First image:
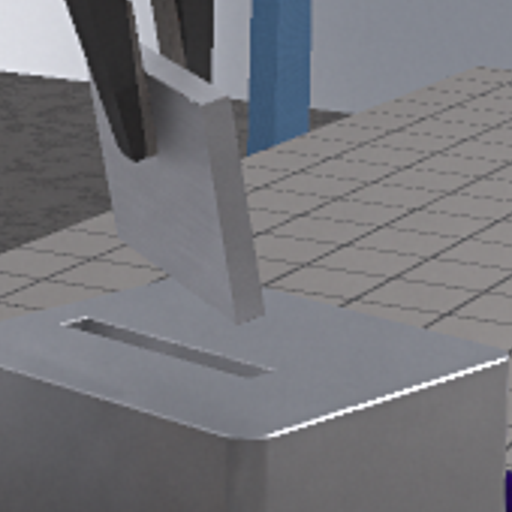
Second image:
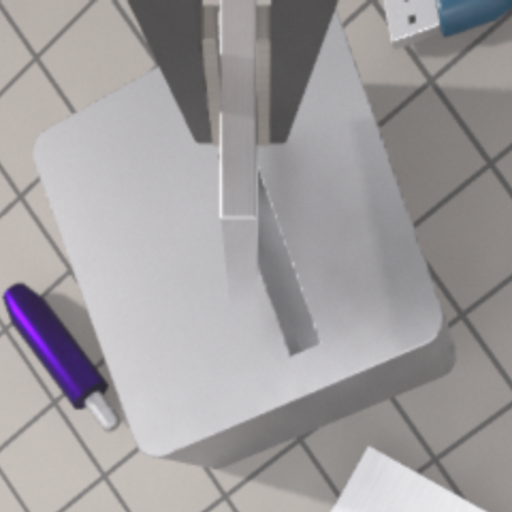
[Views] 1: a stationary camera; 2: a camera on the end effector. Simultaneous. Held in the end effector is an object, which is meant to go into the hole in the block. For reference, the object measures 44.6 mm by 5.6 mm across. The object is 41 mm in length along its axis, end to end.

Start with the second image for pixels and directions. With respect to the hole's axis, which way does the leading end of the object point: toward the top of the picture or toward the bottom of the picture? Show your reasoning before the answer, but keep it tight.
Leading end at (244, 197)
30 mm back along its center line: (240, 115)
If it were straight, that would be at (195, 138)
The difference has a component of 21.7 px toward the top of the picture
At about 6.23 px/mm, that's 21.7 / 6.23 = 3.5 mm
Its rear end leans asin(3.5 / 30) = 7° that way, so its leading end points toward the bottom of the picture
Final answer: Down

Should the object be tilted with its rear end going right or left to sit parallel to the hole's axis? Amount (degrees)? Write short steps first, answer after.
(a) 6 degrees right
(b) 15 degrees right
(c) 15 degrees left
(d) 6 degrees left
Leading end at (244, 197)
30 mm back along its center line: (240, 115)
If it were straight, that would be at (195, 138)
The difference has a component of 43.0 px right
At about 5.67 px/mm, that's 43.0 / 5.67 = 7.6 mm
Its rear end leans asin(7.6 / 30) = 15° that way, so its leading end points left
Final answer: c

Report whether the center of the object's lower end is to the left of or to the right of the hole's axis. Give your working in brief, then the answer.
Leading end at (244, 197), hole at (269, 248)
Gap along the axis ≈ 14.2 mm
Pushed straight in, it lands at (262, 219)
Its miss has a component of 6.6 px left
Scale that way ≈ 4.51 px/mm
Offset = 6.6 / 4.51 = 1.5 mm
Final answer: Left

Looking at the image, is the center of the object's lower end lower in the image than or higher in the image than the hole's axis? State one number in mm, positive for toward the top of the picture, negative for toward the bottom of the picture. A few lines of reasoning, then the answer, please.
Leading end at (244, 197), hole at (269, 248)
Gap along the axis ≈ 14.2 mm
Pushed straight in, it lands at (262, 219)
Its miss has a component of 28.7 px toward the top of the picture
Scale that way ≈ 4.85 px/mm
Offset = 28.7 / 4.85 = 5.9 mm
Final answer: +5.9

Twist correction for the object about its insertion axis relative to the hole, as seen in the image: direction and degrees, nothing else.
counterclockwise 20°
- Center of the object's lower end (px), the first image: (189, 275)
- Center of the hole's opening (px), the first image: (165, 346)
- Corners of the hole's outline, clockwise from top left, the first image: (60, 323), (87, 316), (275, 370), (248, 378)
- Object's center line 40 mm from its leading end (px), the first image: (153, 67)
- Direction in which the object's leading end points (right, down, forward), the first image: [0.16, 0.93, 0.33]
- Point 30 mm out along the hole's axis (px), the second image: (228, 202)
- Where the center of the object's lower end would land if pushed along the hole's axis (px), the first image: (187, 354)

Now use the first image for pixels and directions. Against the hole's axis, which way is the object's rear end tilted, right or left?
Left

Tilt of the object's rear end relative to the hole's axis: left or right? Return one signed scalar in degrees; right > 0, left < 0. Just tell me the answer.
-10
